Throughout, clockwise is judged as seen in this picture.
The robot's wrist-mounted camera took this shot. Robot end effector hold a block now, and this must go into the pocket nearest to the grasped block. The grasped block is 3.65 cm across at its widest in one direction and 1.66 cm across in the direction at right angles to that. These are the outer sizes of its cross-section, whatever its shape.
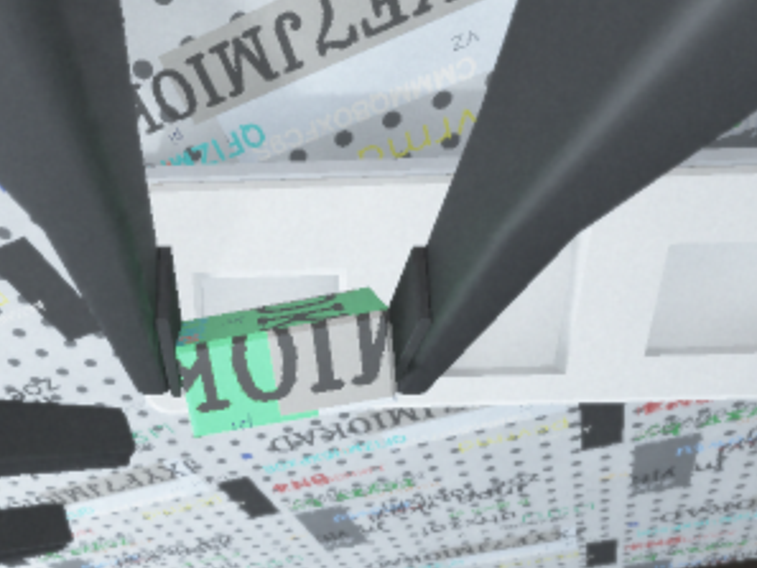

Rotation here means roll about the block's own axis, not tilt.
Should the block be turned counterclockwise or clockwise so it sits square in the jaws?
Clockwise
